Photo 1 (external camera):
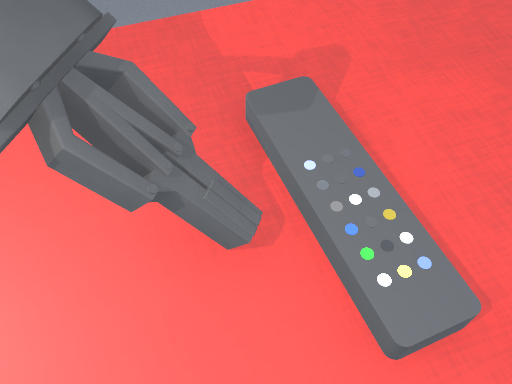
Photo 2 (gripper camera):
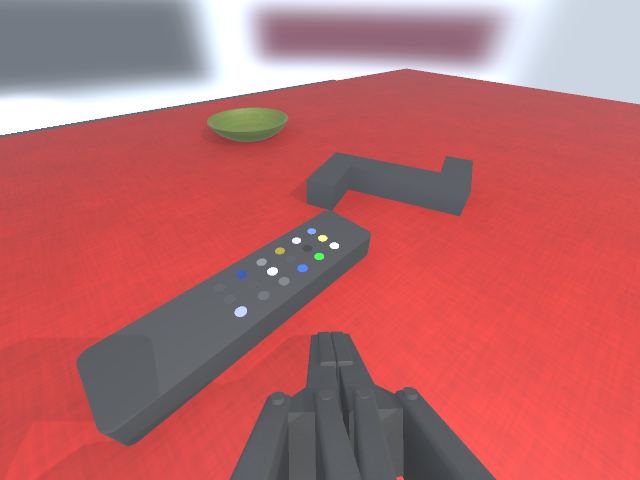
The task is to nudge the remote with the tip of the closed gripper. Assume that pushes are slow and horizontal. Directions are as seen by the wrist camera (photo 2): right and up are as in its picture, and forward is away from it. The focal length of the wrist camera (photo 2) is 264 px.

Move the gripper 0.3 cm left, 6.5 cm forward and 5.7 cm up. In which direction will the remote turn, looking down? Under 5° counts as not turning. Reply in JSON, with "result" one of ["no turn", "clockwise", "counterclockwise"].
{"result": "counterclockwise"}

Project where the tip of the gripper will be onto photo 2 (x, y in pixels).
[323, 246]

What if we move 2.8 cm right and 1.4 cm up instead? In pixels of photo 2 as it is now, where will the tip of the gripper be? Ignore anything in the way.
[382, 328]

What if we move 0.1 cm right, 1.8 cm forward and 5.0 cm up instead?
[331, 259]
